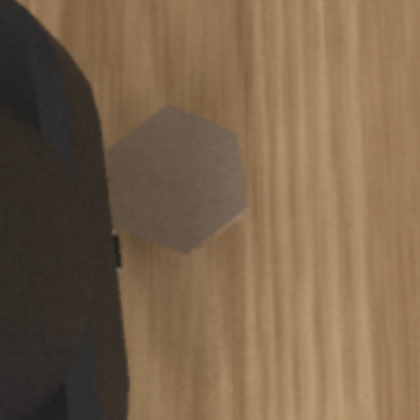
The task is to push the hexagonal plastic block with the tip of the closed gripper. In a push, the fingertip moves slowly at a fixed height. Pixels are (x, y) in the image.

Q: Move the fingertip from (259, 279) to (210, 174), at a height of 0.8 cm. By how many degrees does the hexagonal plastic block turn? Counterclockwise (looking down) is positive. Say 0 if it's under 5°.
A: 44
